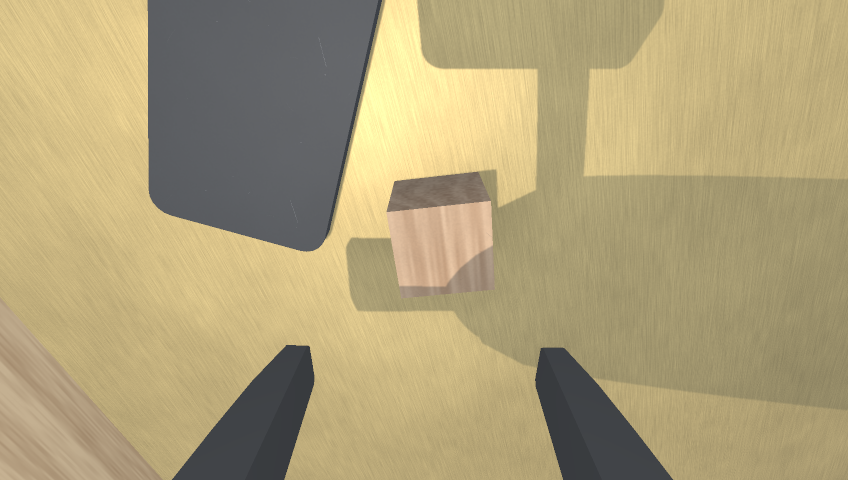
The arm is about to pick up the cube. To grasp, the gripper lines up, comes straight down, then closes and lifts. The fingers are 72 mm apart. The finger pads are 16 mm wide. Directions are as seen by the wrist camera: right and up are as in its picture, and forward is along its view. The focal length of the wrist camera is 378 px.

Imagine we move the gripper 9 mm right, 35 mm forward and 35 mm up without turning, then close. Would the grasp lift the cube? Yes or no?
Yes
